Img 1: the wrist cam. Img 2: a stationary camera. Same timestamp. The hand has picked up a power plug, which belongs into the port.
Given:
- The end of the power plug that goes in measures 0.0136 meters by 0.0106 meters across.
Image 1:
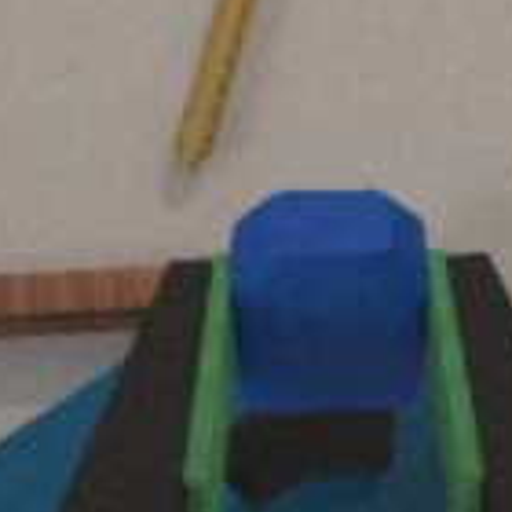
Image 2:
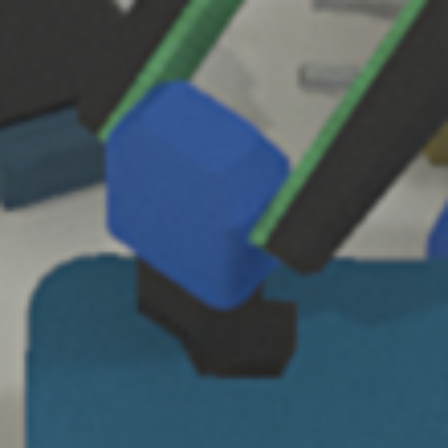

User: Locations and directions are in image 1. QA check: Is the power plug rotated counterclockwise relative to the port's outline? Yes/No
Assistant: No

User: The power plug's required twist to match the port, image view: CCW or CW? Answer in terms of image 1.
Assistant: CCW

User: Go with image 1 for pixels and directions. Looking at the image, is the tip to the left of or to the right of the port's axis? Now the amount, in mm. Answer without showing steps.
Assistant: 7.1 mm right

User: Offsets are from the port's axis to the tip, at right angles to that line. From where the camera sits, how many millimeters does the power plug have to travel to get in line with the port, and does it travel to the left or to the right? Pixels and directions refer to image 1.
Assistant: 7.1 mm, to the left

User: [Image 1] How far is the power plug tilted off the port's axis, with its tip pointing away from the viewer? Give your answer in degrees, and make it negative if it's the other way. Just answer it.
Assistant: 0.0
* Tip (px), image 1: (332, 435)
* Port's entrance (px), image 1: (273, 446)
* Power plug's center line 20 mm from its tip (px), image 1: (330, 335)
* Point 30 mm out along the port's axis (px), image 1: (262, 292)
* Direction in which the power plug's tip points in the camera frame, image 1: [0.02, 0.74, 0.67]
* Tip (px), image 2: (192, 304)
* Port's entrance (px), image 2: (239, 338)
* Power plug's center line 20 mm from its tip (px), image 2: (196, 216)
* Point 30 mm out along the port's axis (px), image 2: (247, 206)
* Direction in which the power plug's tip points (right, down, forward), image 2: [0.03, 0.58, 0.81]
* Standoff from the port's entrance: 1.3 mm
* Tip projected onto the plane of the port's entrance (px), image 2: (192, 309)
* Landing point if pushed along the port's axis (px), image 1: (333, 441)

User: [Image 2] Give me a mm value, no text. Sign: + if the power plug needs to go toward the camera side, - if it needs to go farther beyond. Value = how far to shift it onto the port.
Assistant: 3.8

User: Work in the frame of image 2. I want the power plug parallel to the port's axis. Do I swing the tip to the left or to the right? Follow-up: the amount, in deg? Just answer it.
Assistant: 0.0°
